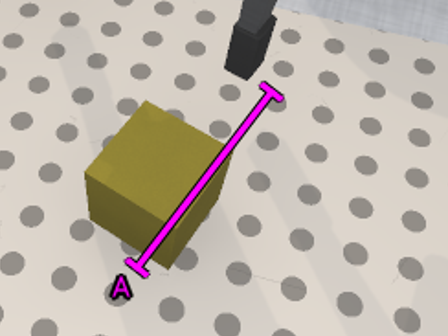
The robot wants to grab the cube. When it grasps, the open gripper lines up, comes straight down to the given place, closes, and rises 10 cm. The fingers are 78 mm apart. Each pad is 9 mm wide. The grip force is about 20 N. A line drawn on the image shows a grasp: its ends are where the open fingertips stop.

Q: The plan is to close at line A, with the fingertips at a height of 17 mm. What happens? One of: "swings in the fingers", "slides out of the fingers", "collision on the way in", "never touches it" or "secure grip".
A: secure grip
